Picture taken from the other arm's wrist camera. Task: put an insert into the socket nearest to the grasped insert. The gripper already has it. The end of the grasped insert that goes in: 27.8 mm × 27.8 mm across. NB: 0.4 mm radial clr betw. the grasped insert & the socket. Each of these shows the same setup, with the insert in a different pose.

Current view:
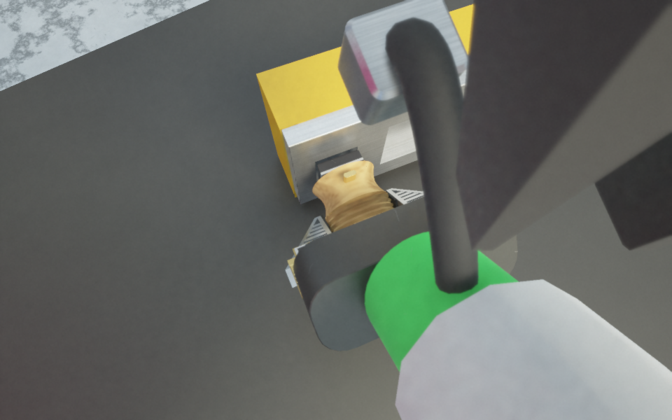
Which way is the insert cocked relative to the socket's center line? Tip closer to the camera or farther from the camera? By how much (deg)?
0 deg

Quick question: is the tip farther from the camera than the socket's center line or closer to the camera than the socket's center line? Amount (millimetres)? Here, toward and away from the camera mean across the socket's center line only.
0 mm

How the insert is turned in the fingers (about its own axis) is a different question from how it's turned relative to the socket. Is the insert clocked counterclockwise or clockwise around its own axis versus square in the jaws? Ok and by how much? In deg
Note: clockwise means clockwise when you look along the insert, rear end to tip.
0 deg

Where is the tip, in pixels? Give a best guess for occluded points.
(337, 166)

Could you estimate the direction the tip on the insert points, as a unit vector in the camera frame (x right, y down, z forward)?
[-0.38, -0.86, 0.32]

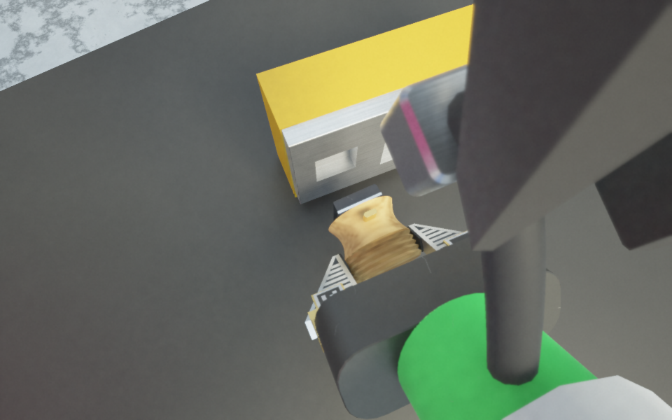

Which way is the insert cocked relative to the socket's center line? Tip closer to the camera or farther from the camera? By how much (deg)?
1 deg closer

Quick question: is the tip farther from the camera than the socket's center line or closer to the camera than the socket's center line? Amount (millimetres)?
7 mm closer

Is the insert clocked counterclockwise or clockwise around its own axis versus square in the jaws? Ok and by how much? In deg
0 deg

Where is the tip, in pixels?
(353, 201)

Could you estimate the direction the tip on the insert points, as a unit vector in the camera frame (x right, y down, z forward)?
[-0.43, -0.84, 0.32]
